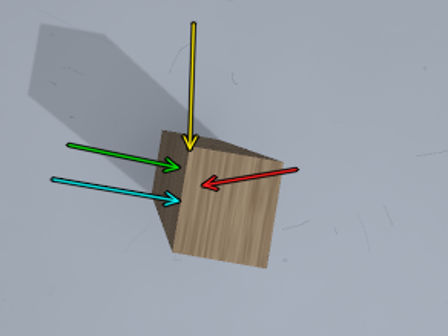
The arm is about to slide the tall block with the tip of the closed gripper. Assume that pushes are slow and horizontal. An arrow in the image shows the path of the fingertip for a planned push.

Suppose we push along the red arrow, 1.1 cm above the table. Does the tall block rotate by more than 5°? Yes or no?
Yes
